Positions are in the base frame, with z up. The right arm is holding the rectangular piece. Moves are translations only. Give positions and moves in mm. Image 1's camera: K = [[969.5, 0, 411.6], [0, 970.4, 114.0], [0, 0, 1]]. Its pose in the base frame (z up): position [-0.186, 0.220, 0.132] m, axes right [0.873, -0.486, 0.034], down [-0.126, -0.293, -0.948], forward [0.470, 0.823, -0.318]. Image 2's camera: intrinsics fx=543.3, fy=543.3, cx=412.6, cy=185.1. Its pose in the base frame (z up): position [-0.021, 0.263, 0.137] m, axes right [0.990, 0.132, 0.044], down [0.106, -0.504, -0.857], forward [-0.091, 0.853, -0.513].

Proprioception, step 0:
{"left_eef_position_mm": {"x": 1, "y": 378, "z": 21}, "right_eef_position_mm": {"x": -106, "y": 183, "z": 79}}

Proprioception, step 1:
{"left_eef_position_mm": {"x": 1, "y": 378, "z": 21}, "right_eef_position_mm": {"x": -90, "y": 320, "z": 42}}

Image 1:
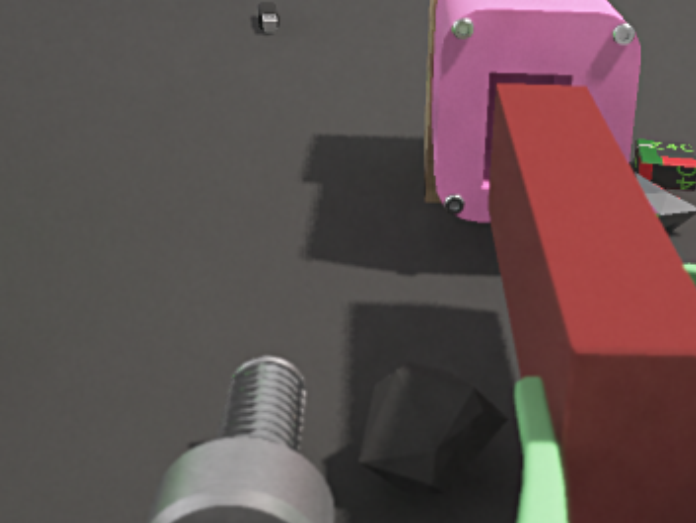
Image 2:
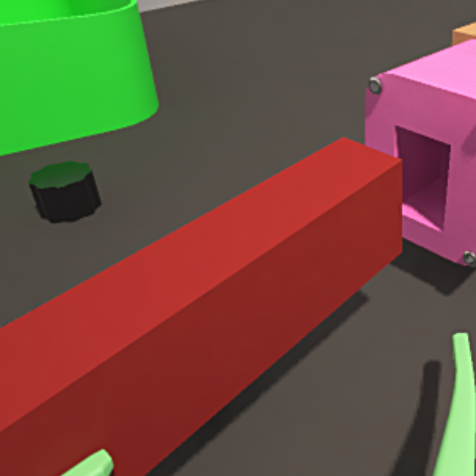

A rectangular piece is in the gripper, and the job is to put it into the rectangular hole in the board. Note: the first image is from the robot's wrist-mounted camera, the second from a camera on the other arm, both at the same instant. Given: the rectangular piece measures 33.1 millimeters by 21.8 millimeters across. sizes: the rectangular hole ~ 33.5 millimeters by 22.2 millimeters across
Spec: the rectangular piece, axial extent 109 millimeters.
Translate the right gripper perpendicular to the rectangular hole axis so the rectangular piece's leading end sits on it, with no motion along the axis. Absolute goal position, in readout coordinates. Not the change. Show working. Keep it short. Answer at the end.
Now at {"x": -90, "y": 320, "z": 42}
Move by {"x": 1, "y": 0, "z": -4}
x: -90 + 1 = -89
y: 320 + 0 = 320
z: 42 - 4 = 38
Answer: {"x": -89, "y": 320, "z": 38}

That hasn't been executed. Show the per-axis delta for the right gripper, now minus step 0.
{"x": 16, "y": 137, "z": -37}
